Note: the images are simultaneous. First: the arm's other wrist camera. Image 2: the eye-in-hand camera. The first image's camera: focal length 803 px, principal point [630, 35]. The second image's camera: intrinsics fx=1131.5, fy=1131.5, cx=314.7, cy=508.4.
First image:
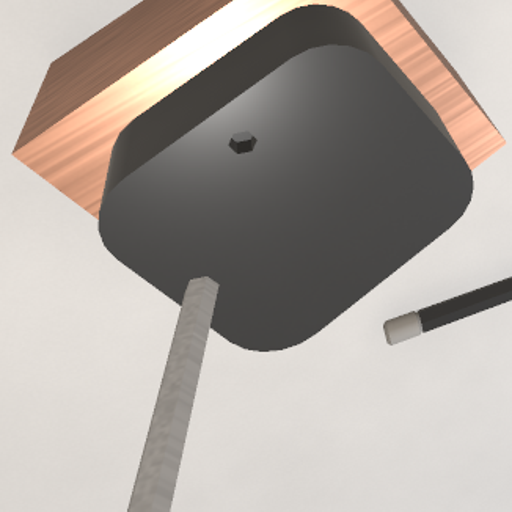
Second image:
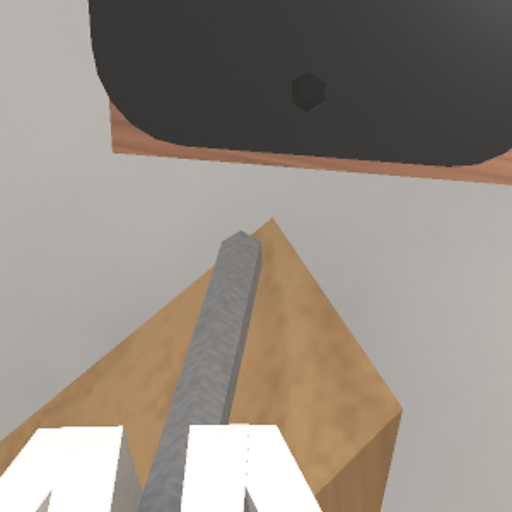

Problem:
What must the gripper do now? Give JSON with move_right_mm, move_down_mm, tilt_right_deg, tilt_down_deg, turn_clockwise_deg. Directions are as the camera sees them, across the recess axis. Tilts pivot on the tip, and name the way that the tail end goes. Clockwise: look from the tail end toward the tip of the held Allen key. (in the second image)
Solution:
{"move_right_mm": -3.6, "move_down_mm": -5.4, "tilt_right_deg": -10, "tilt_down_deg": -1, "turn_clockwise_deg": 3}
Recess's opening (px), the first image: [242, 142]
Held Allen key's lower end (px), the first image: [202, 286]
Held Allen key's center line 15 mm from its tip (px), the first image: [180, 379]
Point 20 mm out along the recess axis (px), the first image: [248, 199]
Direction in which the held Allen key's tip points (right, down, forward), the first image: [-0.29, -0.43, 0.86]
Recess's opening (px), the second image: [308, 92]
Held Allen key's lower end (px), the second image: [242, 251]
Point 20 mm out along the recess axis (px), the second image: [267, 128]
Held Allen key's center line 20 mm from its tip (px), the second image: [218, 341]
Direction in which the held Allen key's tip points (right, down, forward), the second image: [0.03, -0.53, 0.85]
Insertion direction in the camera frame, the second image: [0.21, -0.50, 0.84]
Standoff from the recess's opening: 44 mm
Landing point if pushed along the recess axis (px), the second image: [337, 140]
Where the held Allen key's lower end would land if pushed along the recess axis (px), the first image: [202, 136]
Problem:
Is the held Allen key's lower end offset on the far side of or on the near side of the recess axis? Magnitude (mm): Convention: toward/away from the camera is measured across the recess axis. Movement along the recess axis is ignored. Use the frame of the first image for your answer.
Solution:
2 mm to the near side
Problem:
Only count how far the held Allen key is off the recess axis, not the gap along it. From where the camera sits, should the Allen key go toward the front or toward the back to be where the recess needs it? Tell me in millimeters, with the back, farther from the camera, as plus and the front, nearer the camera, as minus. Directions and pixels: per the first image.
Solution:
+2 mm
